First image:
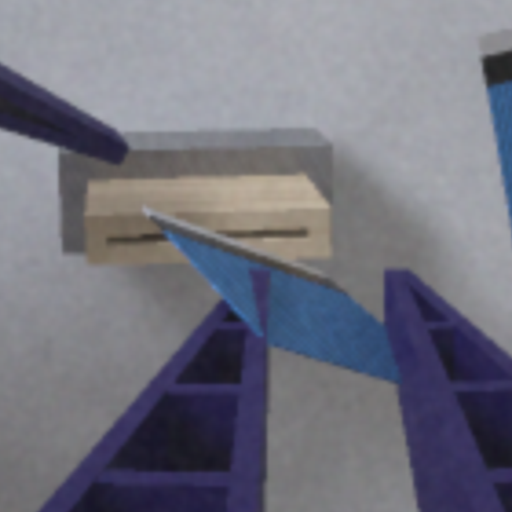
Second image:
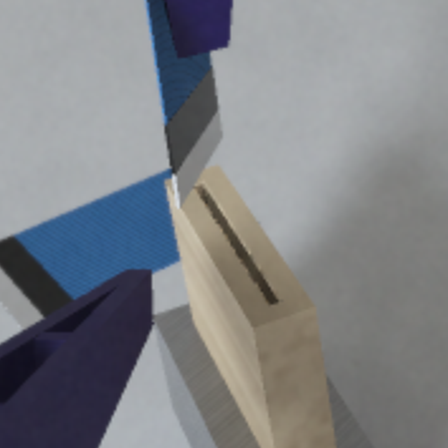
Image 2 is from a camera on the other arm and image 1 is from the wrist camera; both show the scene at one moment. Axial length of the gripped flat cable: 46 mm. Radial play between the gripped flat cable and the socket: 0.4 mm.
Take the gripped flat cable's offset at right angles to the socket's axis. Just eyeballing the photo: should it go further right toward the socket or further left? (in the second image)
It should go further right.

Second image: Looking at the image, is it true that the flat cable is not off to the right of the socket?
Yes

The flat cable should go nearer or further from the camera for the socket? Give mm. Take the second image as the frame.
Nearer, 2.3 mm.

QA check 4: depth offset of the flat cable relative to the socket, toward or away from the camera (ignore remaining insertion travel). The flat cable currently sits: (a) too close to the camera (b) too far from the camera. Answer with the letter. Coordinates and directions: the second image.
b

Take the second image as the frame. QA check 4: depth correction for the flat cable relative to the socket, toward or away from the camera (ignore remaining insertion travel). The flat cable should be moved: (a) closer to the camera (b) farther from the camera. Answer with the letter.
a

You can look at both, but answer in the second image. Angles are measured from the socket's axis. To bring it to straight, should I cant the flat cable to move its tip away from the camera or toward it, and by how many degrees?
Tip away from the camera, 15°

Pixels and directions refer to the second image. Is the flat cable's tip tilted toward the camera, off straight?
Yes.

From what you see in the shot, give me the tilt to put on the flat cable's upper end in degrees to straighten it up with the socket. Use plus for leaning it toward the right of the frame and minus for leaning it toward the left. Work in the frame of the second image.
-2°

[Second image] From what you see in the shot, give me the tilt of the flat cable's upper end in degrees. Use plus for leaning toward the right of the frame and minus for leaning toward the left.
2°
